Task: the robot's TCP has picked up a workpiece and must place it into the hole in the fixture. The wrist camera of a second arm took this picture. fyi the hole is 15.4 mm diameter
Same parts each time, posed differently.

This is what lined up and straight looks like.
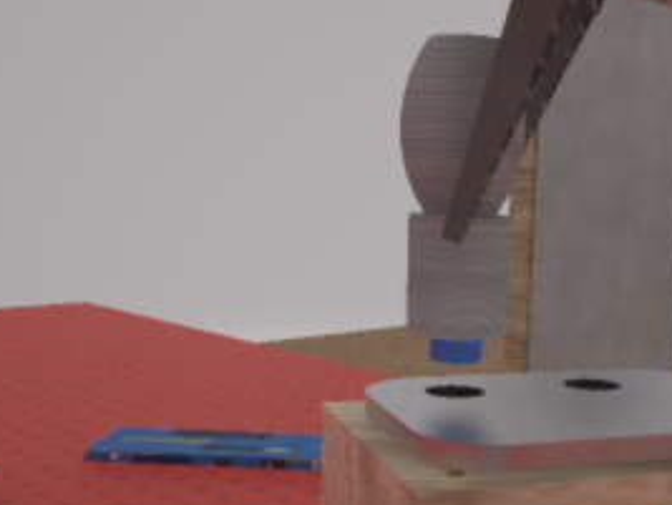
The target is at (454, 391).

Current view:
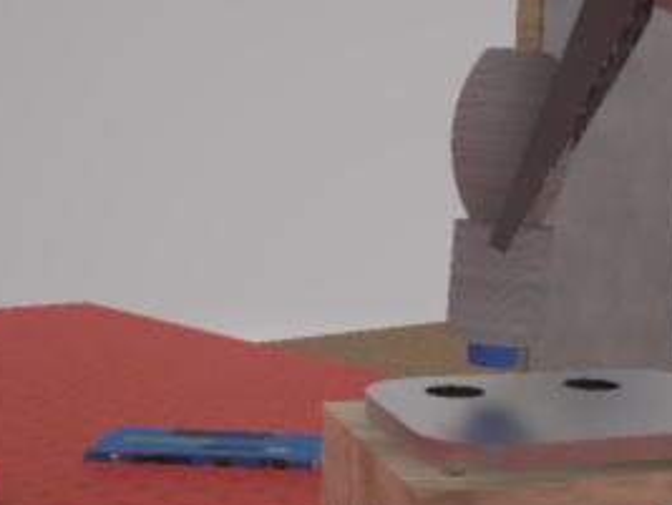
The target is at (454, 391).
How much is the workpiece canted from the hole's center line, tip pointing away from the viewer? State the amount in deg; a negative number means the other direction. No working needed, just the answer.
0
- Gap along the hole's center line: 6.3 mm

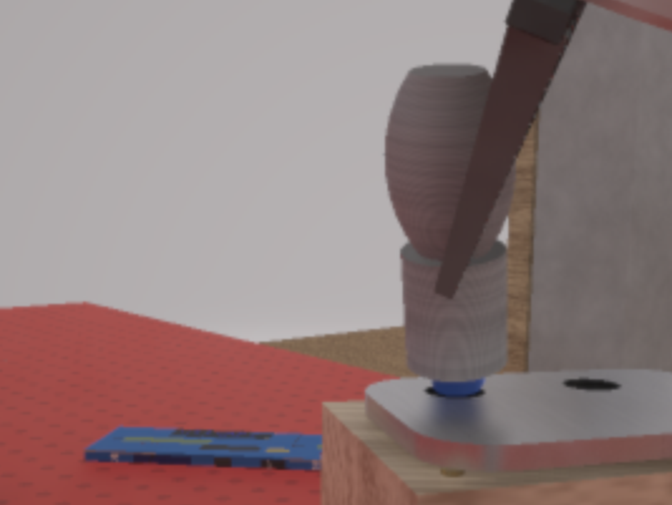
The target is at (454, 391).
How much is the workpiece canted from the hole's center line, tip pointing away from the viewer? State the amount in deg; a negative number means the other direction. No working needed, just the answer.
14
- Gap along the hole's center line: 1.8 mm

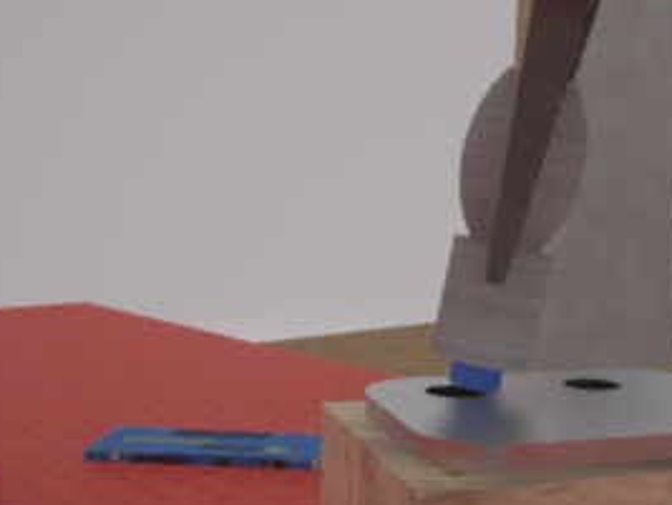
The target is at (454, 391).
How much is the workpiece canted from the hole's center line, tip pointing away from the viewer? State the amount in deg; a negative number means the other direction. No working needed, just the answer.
-2
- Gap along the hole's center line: 1.8 mm

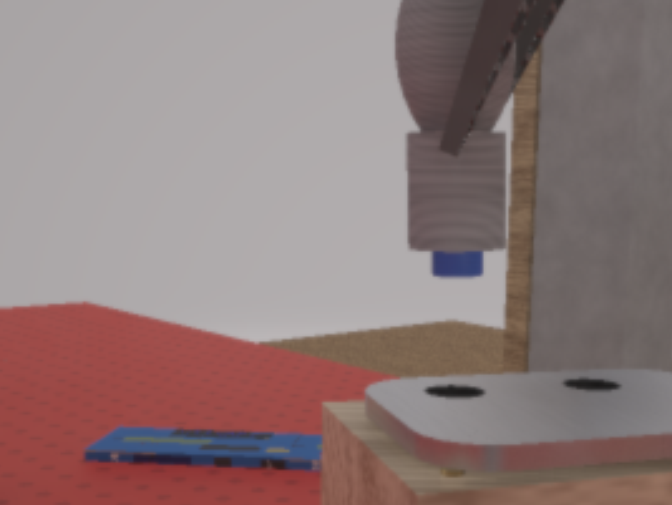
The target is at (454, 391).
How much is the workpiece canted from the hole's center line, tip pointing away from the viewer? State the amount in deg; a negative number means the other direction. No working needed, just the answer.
0
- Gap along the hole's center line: 28.7 mm

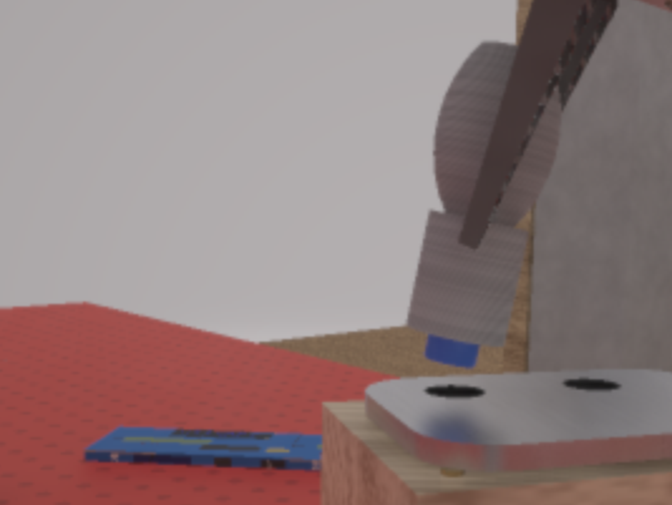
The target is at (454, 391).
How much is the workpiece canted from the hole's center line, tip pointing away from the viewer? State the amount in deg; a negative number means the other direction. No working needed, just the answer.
-3
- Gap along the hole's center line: 7.7 mm

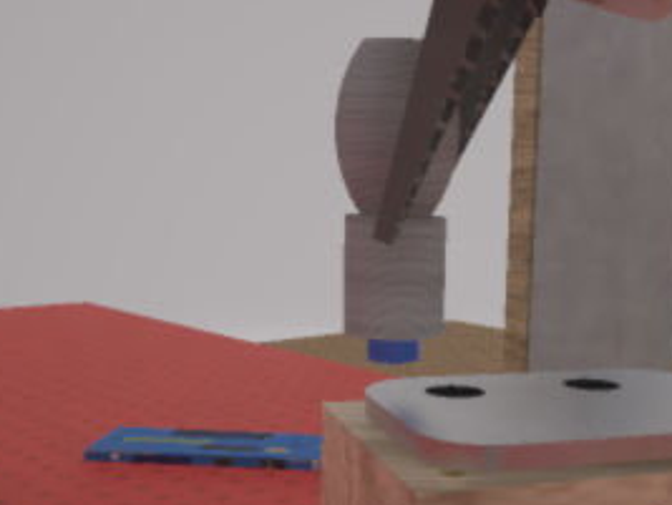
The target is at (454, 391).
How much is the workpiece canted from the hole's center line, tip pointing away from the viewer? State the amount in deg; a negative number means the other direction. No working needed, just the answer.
0
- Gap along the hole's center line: 7.4 mm
